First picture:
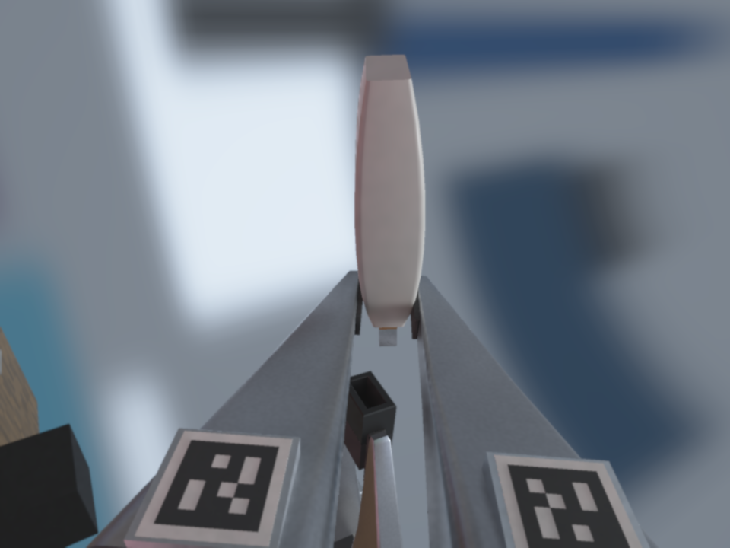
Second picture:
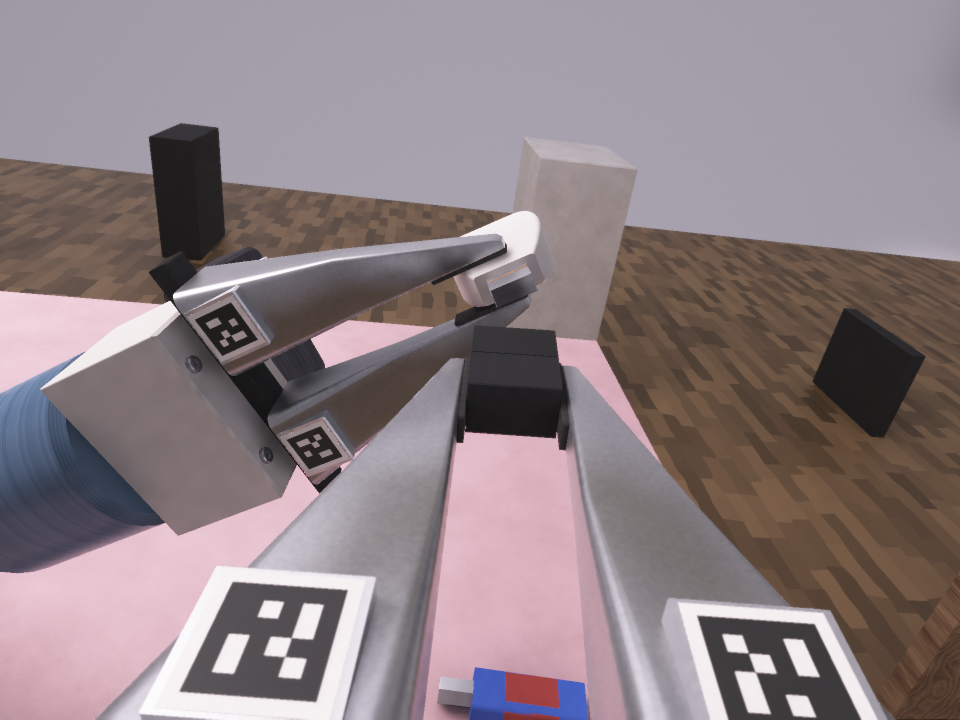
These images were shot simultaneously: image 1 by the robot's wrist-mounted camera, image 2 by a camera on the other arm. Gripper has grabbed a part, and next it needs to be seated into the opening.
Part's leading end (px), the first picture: (387, 333)
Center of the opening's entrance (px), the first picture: (367, 391)
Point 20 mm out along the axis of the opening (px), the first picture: (371, 340)
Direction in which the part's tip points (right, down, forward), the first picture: [0.03, 0.78, 0.62]
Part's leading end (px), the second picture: (514, 290)
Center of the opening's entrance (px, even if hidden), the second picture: (512, 349)
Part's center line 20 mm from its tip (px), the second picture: (505, 271)
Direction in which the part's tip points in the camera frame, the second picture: [0.06, 0.36, -0.93]
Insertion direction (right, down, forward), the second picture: [-0.05, 0.49, -0.87]
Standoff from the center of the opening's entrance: 21.3 mm
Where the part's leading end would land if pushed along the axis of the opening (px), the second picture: (514, 329)
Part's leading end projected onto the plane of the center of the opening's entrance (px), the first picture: (381, 387)

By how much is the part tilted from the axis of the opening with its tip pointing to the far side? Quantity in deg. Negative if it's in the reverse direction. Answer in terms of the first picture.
9

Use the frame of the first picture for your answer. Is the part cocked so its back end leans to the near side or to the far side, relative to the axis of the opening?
Near side

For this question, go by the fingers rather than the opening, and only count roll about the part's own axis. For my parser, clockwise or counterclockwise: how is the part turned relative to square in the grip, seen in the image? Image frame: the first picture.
counterclockwise

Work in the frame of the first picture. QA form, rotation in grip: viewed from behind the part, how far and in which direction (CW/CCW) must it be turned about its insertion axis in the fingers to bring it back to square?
3° CW

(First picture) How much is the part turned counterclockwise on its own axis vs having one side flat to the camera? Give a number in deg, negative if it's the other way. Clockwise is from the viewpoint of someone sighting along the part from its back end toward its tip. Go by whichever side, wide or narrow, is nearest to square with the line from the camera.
2

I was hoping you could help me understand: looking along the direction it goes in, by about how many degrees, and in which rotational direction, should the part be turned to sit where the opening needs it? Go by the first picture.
26° counterclockwise

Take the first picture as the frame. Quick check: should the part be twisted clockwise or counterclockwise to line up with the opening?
counterclockwise

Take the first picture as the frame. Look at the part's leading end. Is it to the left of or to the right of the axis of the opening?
Right

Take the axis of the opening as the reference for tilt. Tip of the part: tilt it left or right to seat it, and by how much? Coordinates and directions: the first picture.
Left by 4°

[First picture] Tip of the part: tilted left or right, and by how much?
Right by 4°

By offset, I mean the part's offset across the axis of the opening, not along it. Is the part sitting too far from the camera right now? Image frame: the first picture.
Yes

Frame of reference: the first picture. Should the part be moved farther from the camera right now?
No

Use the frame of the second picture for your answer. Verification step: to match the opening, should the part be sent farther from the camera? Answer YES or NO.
YES
